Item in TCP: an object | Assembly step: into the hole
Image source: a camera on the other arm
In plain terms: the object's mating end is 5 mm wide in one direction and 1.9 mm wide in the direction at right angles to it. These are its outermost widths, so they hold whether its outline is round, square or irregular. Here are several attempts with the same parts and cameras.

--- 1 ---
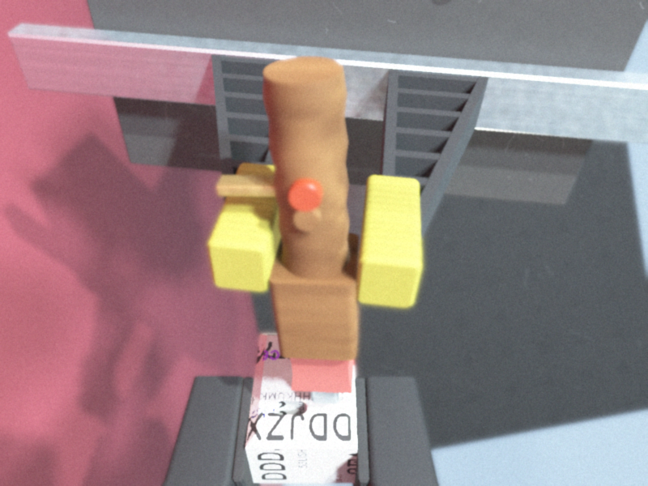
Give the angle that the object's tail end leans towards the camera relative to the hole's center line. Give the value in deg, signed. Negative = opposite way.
-6

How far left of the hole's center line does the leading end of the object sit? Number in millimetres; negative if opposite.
-6.0

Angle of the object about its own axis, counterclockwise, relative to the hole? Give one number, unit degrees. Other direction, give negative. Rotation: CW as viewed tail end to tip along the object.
-5
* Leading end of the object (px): [325, 399]

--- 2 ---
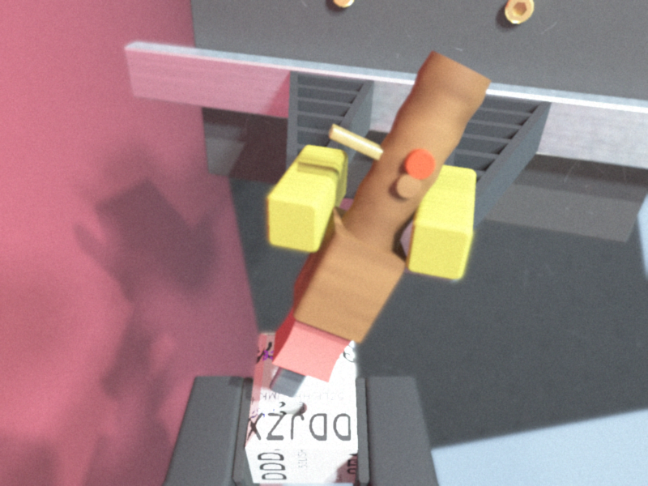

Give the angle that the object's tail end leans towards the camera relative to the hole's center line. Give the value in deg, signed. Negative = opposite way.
-15

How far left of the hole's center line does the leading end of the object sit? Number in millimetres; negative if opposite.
+1.1

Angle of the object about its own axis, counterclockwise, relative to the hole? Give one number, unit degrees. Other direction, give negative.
-2
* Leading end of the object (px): [282, 391]

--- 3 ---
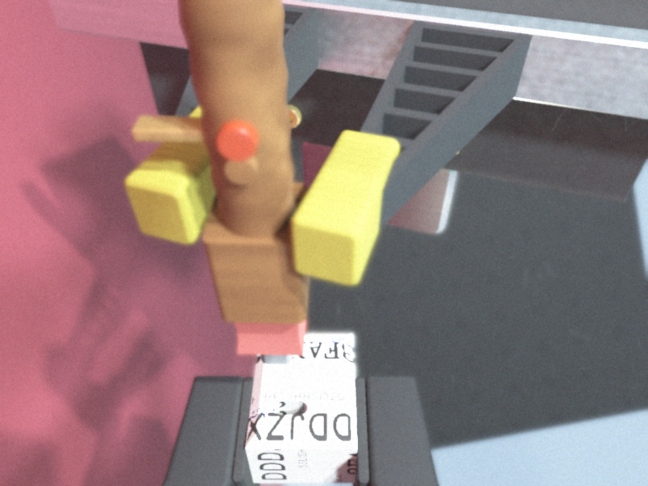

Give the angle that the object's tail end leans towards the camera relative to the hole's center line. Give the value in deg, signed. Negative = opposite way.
+2

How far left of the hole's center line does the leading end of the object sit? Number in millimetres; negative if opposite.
+1.5

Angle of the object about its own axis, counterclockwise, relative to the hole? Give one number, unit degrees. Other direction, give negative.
-2
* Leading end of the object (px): [276, 359]

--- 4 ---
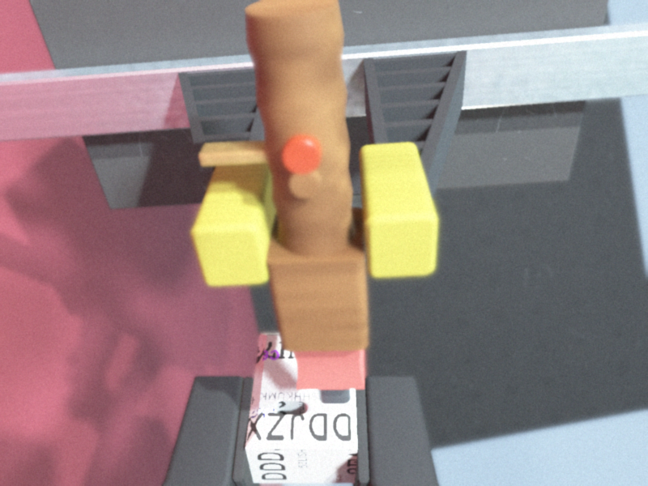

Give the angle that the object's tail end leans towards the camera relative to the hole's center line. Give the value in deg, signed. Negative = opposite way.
-7

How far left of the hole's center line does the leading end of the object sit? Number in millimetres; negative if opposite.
-7.2

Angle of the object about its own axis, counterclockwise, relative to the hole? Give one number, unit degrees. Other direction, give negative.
-2
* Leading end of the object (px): [334, 398]

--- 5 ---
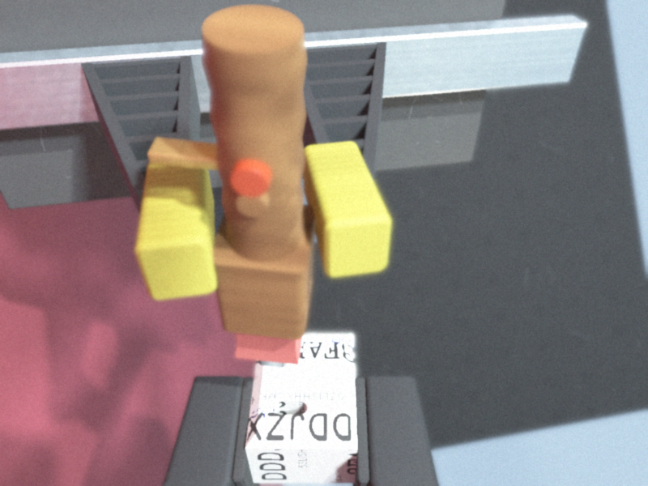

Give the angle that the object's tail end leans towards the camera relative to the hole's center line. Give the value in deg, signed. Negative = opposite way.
+6

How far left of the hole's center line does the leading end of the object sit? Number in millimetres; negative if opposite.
+2.2

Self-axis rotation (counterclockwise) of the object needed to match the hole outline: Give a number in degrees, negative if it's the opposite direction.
+5
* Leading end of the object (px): [272, 361]

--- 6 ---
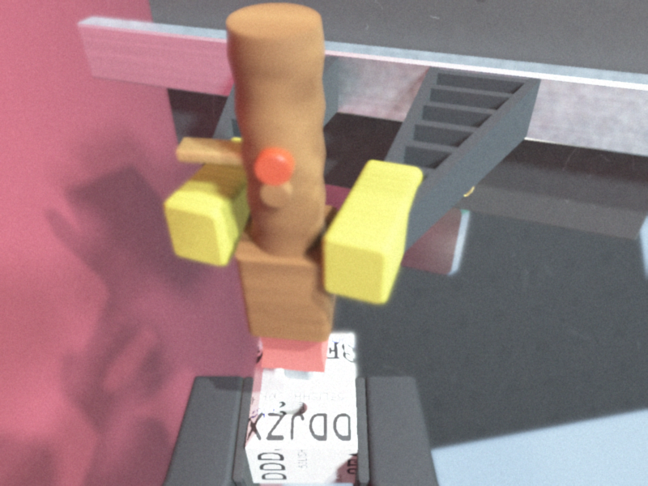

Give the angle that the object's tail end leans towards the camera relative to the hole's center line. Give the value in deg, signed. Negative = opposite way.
0

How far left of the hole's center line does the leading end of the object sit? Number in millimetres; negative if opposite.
-1.8

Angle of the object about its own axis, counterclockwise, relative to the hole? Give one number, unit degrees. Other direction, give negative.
-6
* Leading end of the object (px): [299, 374]
